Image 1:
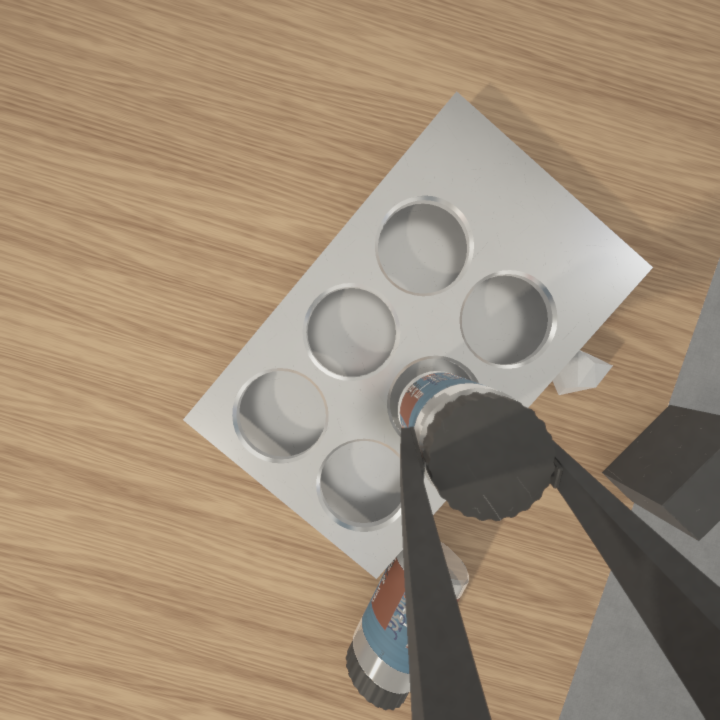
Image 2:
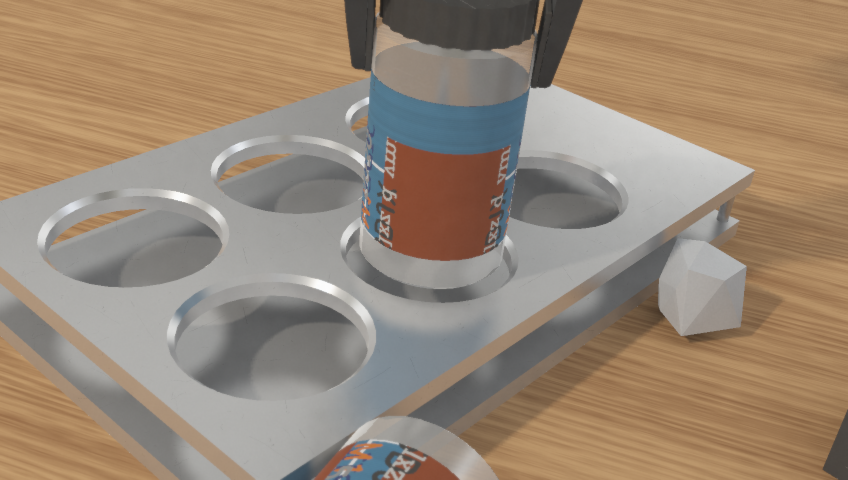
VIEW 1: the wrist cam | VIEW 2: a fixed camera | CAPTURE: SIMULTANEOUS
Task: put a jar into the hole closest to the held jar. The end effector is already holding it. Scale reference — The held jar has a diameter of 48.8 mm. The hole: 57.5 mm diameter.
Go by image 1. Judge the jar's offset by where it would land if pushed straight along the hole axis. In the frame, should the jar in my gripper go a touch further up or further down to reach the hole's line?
up
